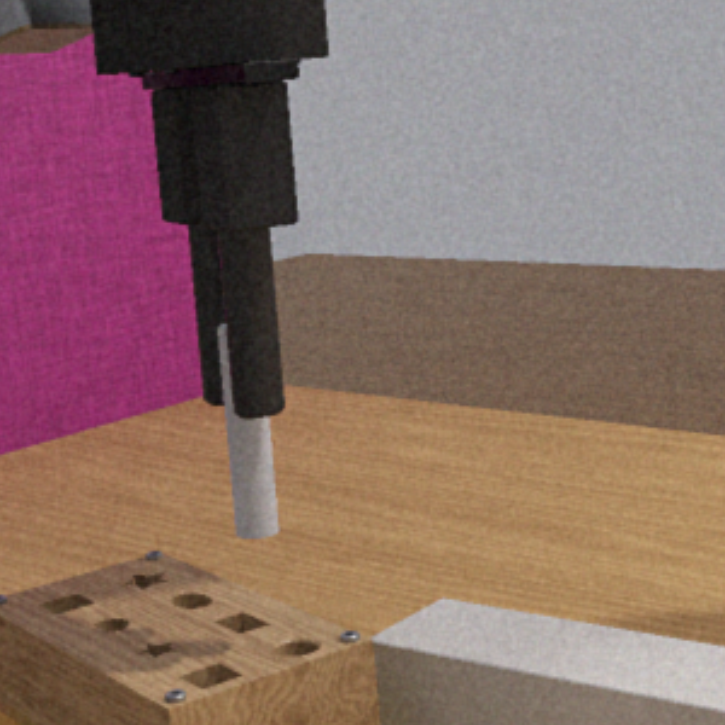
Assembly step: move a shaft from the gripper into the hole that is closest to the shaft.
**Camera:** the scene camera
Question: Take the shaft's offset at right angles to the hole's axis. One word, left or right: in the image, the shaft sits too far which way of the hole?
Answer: left
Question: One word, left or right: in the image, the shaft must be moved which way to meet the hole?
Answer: right
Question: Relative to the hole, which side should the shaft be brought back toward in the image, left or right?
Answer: Right
